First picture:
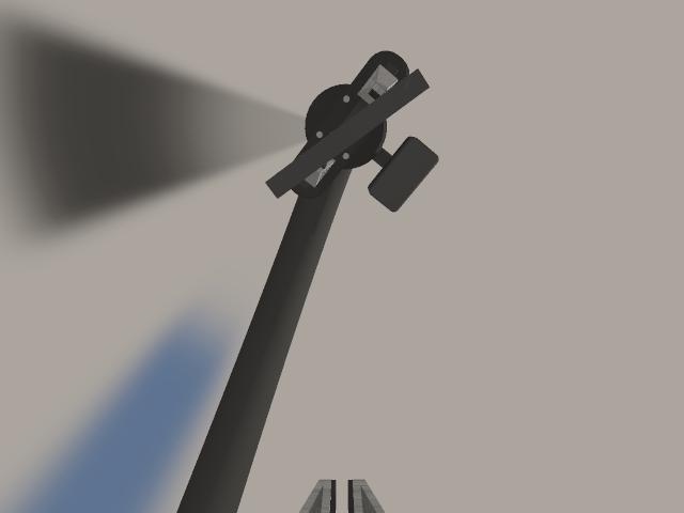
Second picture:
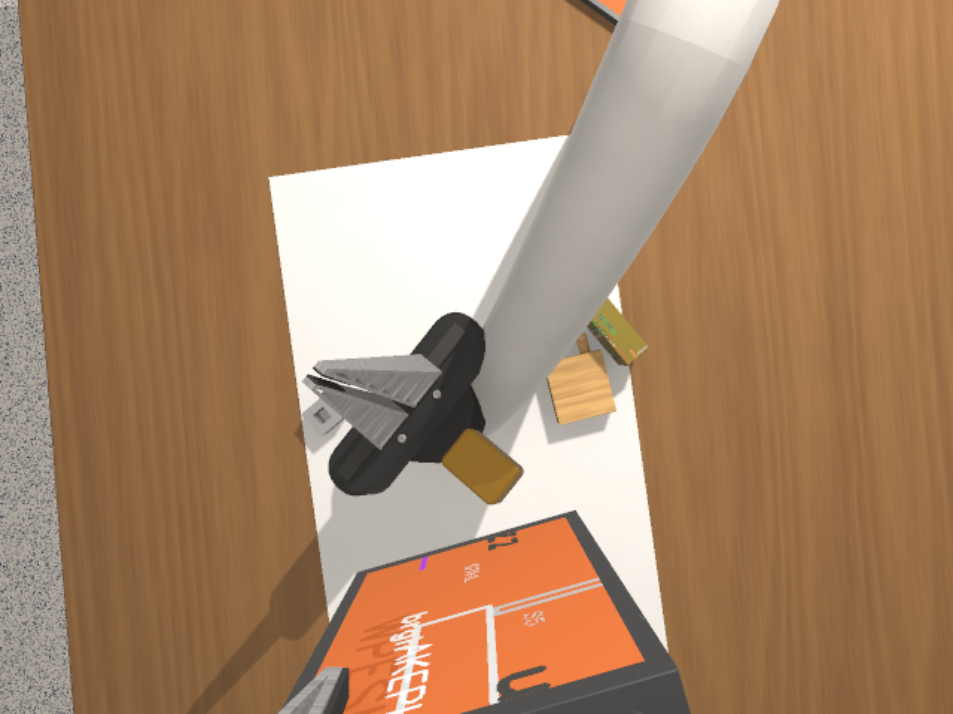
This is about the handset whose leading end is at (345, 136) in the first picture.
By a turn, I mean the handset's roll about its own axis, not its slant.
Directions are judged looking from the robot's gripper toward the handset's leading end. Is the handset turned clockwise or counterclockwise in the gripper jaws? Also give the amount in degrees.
16° counterclockwise
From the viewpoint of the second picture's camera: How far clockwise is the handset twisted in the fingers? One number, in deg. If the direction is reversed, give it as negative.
-16
